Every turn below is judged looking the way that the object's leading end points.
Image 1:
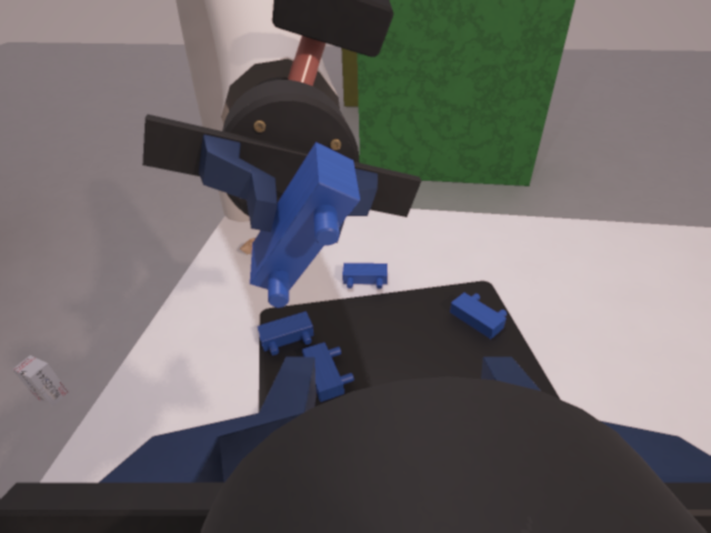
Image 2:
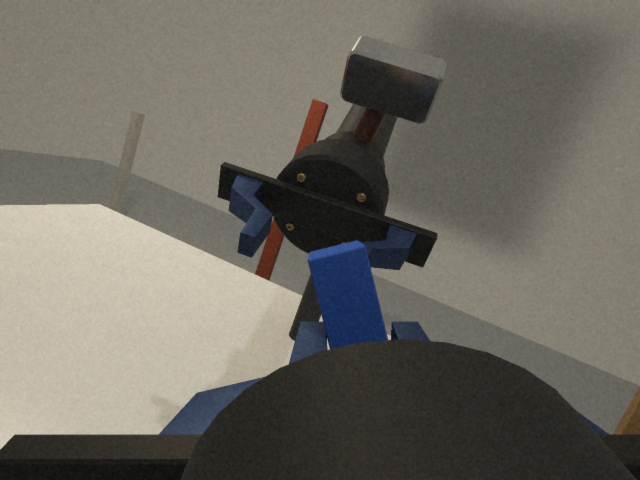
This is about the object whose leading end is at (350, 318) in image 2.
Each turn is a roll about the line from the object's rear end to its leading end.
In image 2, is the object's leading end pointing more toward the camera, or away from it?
Away
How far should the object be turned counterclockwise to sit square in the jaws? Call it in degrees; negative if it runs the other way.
-14
